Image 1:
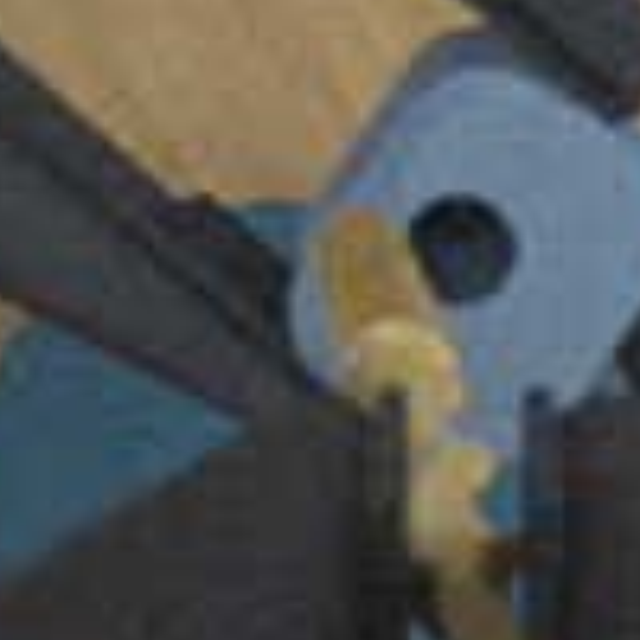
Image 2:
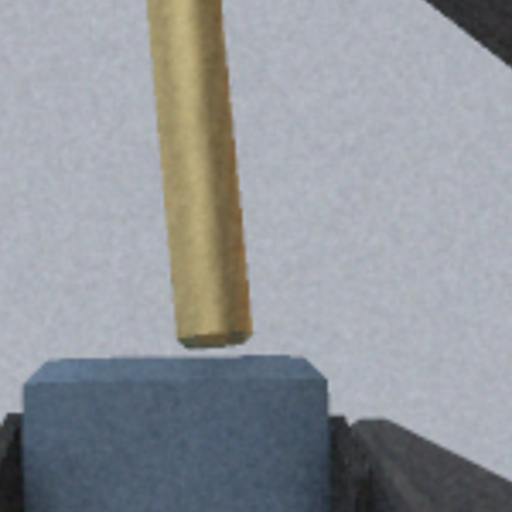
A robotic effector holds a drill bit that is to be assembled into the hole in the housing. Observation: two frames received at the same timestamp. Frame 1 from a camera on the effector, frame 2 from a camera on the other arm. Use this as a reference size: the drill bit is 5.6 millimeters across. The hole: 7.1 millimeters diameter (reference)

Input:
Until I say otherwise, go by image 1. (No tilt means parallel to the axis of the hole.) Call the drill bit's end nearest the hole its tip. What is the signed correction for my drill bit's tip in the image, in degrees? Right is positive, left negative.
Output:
5°

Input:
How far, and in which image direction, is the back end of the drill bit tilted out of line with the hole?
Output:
5° to the right
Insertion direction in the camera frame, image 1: [-0.03, -0.18, 0.98]
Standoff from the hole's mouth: 1 mm
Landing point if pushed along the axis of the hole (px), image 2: (215, 356)
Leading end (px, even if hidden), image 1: (358, 246)

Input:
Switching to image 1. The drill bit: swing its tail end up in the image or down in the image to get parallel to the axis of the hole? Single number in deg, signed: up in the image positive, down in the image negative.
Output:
-1

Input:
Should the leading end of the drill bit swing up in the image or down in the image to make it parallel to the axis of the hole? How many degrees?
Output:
Up, 1 degree
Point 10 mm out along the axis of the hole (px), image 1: (460, 289)
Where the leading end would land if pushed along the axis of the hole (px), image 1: (358, 243)

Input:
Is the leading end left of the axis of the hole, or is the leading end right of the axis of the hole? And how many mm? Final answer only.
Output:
Left, 6 mm

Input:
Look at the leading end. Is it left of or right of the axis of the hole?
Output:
Left
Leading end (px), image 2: (215, 345)
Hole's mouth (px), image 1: (458, 251)
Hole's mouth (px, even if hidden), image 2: (168, 360)
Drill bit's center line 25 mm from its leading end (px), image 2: (184, 13)
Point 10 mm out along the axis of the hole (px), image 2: (166, 229)
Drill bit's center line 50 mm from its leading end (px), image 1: (429, 459)

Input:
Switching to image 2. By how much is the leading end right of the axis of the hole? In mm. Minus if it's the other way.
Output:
4
